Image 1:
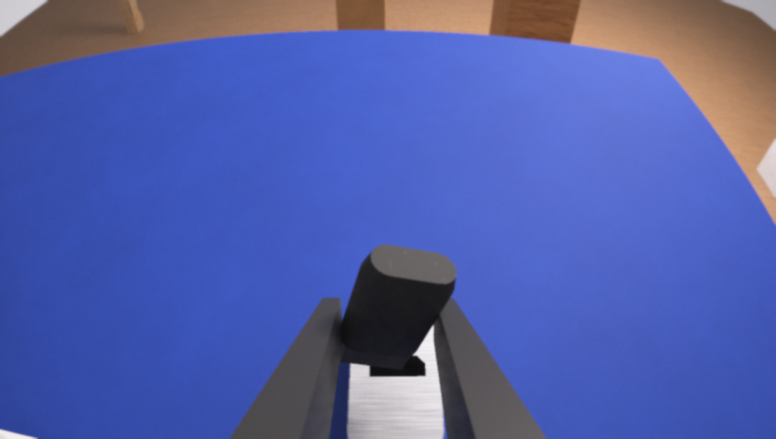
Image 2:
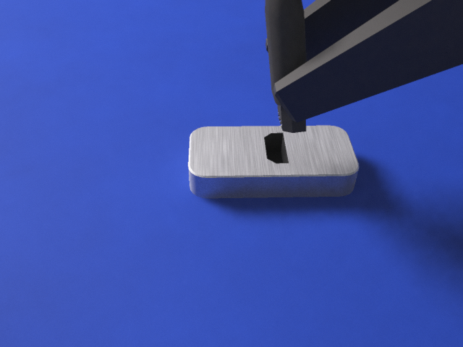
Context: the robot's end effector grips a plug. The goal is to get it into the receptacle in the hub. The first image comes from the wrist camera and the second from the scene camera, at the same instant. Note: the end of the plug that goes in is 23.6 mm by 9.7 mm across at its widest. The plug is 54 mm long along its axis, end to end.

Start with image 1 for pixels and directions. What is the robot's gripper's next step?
Tilt the plug's top 15.2 degrees to the left and 7.0 degrees toward the viewer, pivoting on its tip. Shift the plug 10.4 mm to the right and 4.1 mm away from the viewer. Then slide it straight in.

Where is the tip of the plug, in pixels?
(371, 355)

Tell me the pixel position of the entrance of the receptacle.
(397, 365)

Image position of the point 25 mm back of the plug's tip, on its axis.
(388, 319)

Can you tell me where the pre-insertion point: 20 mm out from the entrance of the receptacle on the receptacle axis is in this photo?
(398, 347)

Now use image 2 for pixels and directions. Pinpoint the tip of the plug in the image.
(291, 123)

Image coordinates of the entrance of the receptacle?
(275, 147)

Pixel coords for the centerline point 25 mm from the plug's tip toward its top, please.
(287, 67)

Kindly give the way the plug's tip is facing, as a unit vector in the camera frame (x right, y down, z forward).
[0.12, 0.89, 0.44]

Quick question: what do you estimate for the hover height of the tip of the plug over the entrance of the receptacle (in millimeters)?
21.8

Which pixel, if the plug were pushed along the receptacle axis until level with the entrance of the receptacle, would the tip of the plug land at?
(286, 161)

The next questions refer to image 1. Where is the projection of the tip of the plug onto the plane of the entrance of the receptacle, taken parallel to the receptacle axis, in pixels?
(373, 375)

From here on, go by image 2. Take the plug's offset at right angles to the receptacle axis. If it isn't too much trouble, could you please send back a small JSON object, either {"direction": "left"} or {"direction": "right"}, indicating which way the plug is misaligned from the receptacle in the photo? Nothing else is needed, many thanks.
{"direction": "right"}

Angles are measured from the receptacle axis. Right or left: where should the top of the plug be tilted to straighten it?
right

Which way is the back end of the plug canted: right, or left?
It's canted left.
